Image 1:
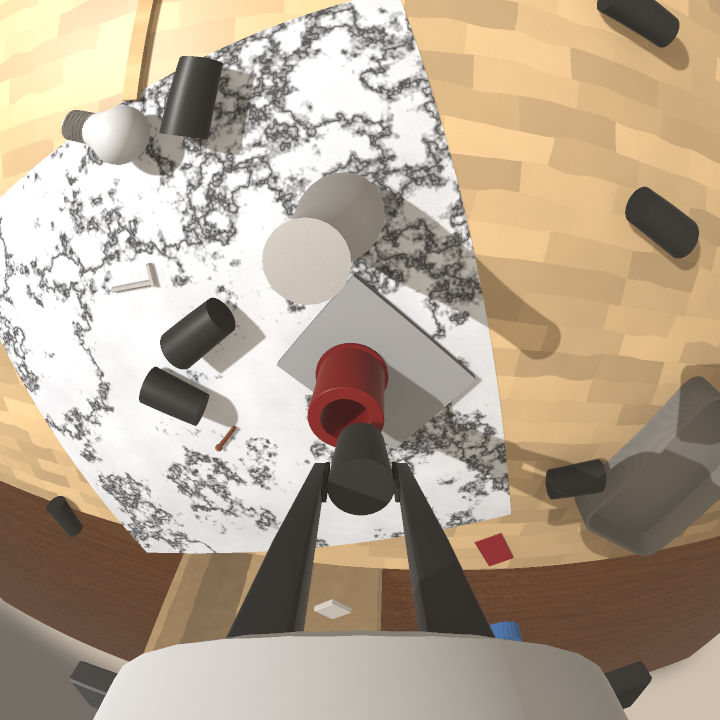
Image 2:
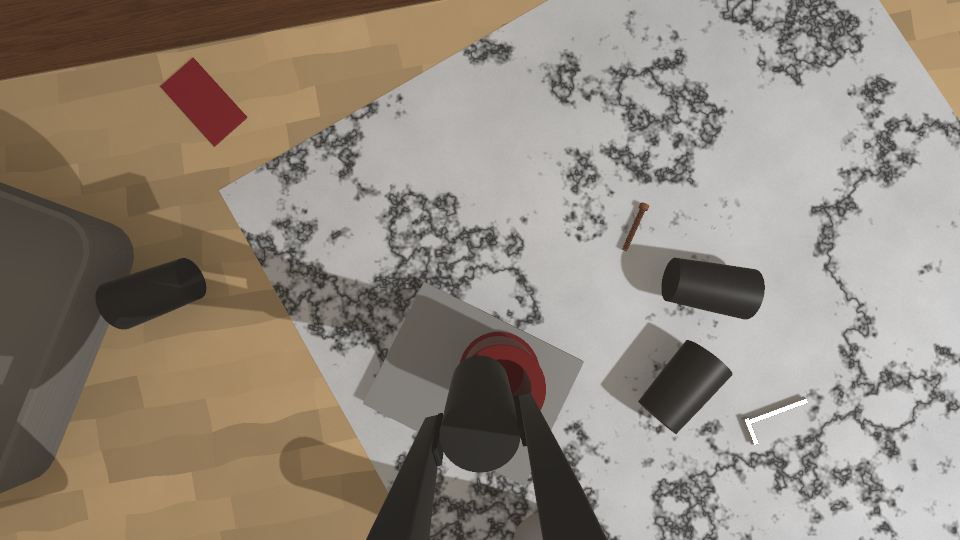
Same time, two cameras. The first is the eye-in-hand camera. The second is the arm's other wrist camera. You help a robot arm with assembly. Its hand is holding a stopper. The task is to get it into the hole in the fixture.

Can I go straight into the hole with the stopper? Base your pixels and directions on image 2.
No. Swing the stopper's tail end 15 degrees toward the top of the picture, pivoting on its tip. Shift the stopper 8.6 mm to the right and 4.4 mm toward the bottom of the picture. Then push it straight in.
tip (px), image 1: (360,444)
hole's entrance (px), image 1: (345,420)
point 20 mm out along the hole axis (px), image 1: (341,449)
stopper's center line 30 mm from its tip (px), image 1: (360,478)
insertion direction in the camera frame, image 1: [0.05, -0.44, 0.89]
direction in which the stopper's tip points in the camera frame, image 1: [0.00, -0.20, 0.98]
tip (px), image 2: (479,381)
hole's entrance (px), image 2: (502,388)
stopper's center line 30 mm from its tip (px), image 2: (479,424)
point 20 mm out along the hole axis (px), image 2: (504,400)
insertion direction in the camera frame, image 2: [0.01, 0.06, 1.00]
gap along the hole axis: 8.8 mm
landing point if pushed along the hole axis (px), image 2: (480,377)
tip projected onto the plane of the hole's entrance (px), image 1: (361,431)
